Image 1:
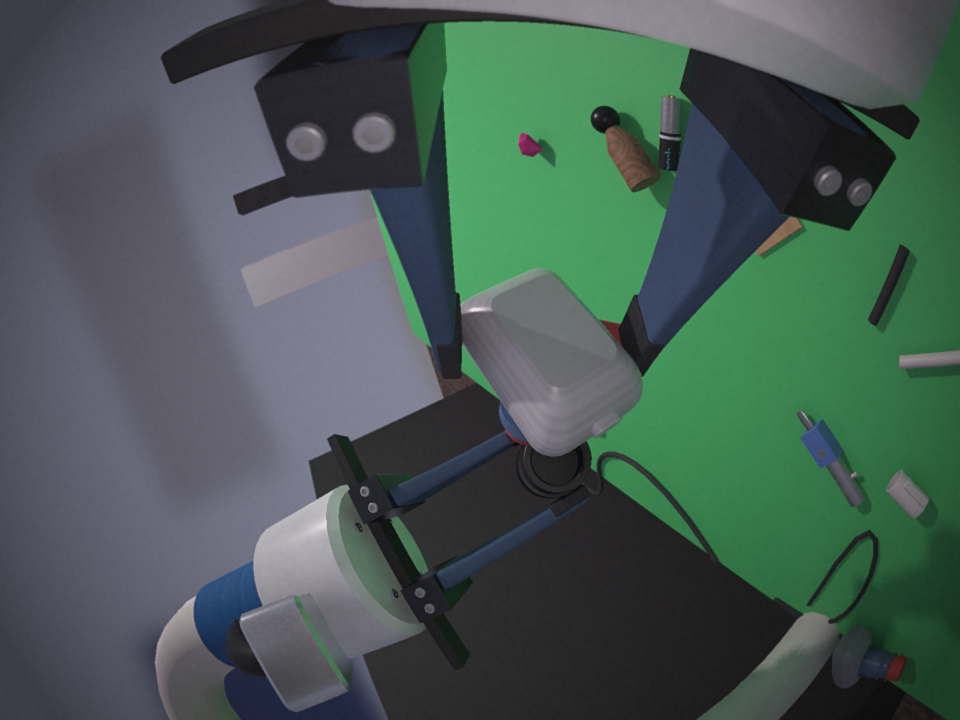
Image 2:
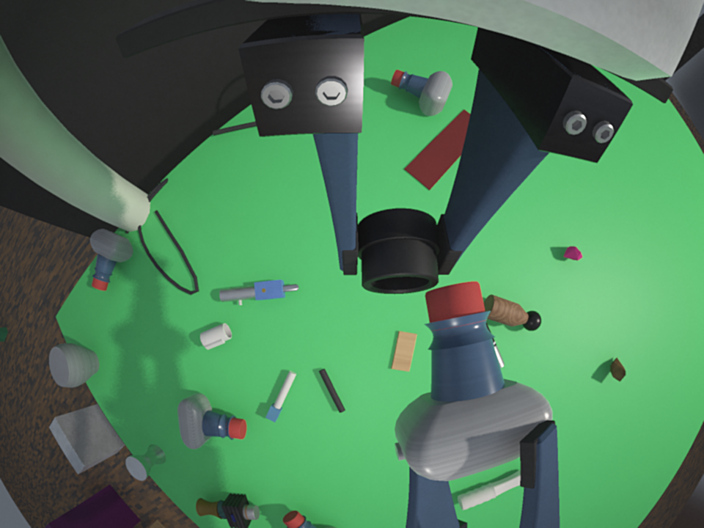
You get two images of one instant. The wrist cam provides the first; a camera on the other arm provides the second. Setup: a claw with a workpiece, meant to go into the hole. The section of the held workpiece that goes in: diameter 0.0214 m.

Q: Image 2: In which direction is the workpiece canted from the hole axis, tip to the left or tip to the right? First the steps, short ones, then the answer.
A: Tip at (451, 287)
50 mm back along its center line: (470, 416)
If it were straight, that would be at (457, 422)
The difference has a component of 14.9 px to the right
At about 2.69 px/mm, that's 14.9 / 2.69 = 5.5 mm
Its back end leans asin(5.5 / 50) = 6° that way, so its tip points to the left
Answer: left
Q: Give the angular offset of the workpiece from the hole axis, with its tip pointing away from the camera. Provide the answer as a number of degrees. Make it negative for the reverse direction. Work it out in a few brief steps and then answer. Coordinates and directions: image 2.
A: Tip at (451, 287)
50 mm back along its center line: (470, 416)
If it were straight, that would be at (457, 422)
The difference has a component of 3.4 px further from the camera
At about 0.6 px/mm, that's 3.4 / 0.6 = 5.7 mm
Its back end leans asin(5.7 / 50) = 7° that way, so its tip points nearer to the camera
Answer: -7
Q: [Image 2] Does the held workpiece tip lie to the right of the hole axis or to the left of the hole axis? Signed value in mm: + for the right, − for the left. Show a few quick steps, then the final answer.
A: Tip at (451, 287), hole at (400, 285)
Gap along the axis ≈ 1.8 mm
Pushed straight in, it lands at (451, 283)
Its miss has a component of 51.2 px to the right
Scale that way ≈ 2.65 px/mm
Offset = 51.2 / 2.65 = 19.3 mm
Answer: 19.3
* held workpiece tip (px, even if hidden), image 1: (529, 422)
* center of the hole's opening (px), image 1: (558, 458)
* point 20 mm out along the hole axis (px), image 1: (567, 451)
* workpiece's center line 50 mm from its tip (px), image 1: (544, 361)
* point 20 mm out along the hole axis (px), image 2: (402, 339)
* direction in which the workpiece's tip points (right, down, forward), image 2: [-0.14, -0.96, 0.24]
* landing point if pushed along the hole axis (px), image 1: (528, 423)
